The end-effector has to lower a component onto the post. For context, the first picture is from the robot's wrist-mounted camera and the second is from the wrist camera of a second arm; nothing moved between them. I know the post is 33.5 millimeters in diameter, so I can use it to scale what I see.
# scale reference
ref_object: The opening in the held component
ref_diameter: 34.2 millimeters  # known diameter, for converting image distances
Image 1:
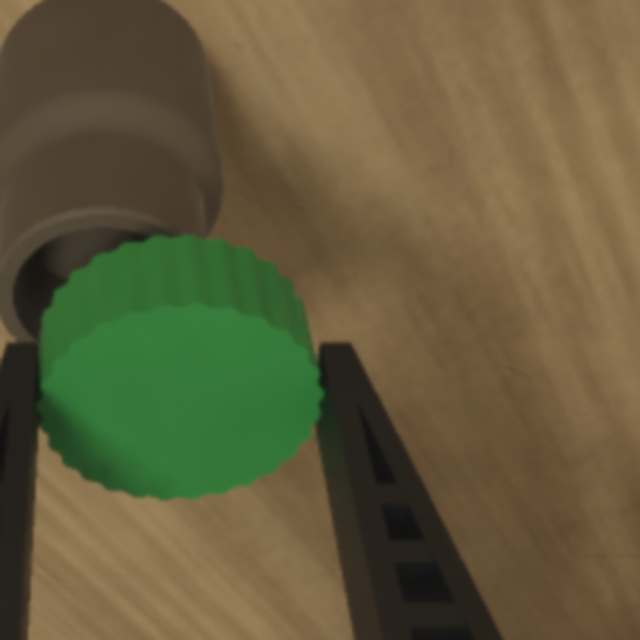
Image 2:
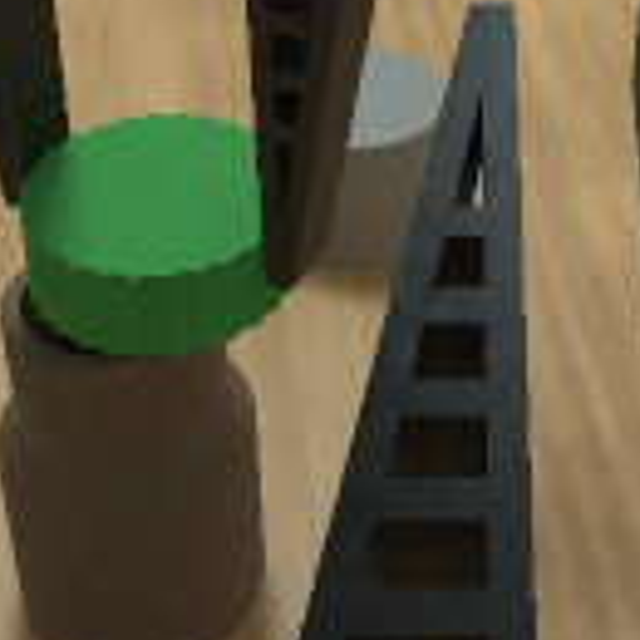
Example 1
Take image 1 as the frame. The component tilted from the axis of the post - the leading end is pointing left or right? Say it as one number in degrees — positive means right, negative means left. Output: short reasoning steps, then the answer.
Leading end at [173, 340]
10 mm back along its center line: [177, 389]
If it were straight, that would be at [176, 390]
The difference has a component of 1.3 px right
At about 7.14 px/mm, that's 1.3 / 7.14 = 0.2 mm
Its tail end leans asin(0.2 / 10) = 1° that way, so its leading end points left
So: -1
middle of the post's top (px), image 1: [102, 298]
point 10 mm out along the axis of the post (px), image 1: [102, 344]
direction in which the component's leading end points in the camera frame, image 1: [-0.02, -0.69, 0.73]
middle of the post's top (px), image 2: [111, 294]
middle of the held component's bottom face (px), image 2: [165, 265]
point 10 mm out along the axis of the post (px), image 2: [105, 242]
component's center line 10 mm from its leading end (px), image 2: [161, 211]
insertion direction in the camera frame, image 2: [-0.01, 0.87, 0.50]
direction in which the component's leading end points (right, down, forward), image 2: [-0.03, 0.87, 0.50]
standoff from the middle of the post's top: 9.1 mm
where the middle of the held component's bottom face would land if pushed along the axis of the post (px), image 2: [169, 313]
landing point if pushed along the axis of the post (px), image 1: [170, 299]
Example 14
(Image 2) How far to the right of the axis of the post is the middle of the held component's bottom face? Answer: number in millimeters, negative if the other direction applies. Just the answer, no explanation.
8.3
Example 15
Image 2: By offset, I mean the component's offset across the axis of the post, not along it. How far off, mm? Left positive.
-8.3 mm
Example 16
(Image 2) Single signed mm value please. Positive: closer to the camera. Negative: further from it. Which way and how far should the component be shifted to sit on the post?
-6.3
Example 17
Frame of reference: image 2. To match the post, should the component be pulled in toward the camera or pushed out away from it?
Pushed out
